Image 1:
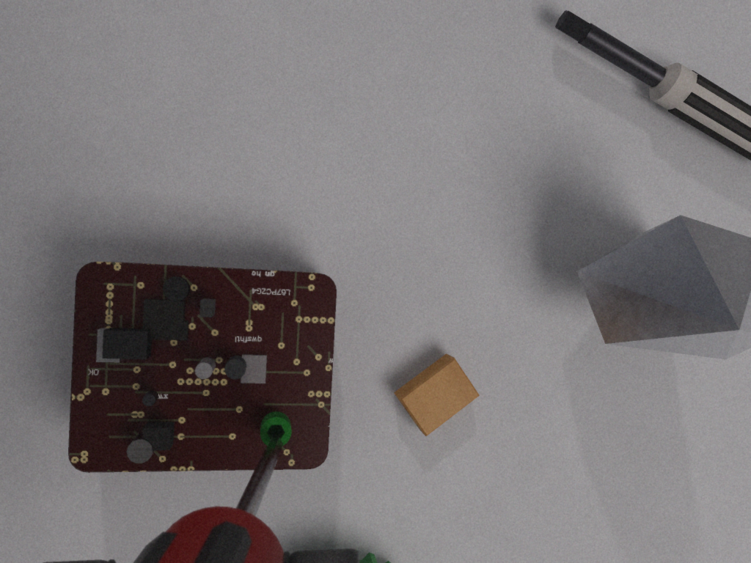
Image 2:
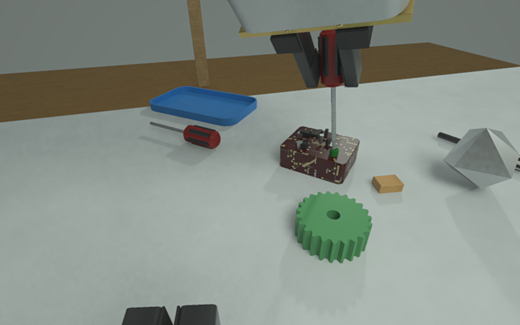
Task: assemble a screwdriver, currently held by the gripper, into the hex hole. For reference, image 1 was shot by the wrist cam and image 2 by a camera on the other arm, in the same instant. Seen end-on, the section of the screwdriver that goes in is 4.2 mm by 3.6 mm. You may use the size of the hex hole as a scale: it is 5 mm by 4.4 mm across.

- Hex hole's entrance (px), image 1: (275,432)
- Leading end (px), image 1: (275,443)
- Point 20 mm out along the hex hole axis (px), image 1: (276,457)
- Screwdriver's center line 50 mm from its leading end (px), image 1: (237,529)
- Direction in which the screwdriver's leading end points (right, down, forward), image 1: [-0.05, -0.02, 1.00]
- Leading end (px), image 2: (333,148)
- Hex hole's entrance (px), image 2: (334,149)
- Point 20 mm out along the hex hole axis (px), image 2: (337,130)
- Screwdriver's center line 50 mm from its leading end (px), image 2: (333,98)
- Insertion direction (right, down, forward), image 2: [0.01, 0.83, 0.55]
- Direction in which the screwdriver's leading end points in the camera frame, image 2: [0.13, 0.86, 0.49]
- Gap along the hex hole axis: 1.9 mm
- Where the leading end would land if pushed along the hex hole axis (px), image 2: (333,150)
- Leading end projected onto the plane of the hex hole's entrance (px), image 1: (275,441)
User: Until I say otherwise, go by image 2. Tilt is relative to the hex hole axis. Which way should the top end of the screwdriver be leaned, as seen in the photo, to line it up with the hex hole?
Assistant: Right
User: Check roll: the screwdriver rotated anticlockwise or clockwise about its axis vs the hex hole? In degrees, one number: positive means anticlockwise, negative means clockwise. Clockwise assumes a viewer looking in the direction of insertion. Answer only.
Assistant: 4
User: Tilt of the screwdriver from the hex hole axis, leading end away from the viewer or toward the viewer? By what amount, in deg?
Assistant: Toward, 2 deg
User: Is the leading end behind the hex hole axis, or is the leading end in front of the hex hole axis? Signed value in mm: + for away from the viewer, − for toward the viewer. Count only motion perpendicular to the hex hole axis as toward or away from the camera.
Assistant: -2.5
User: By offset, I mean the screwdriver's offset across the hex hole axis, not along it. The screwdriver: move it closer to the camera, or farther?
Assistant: Farther
